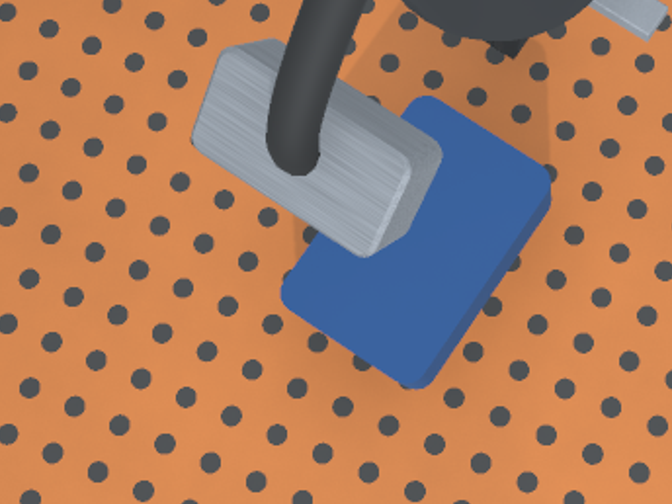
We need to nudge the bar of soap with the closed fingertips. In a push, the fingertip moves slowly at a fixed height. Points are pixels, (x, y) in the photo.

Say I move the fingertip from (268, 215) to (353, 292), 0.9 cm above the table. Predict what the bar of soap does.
It slides, and turns counterclockwise by about 25° (seen from above).
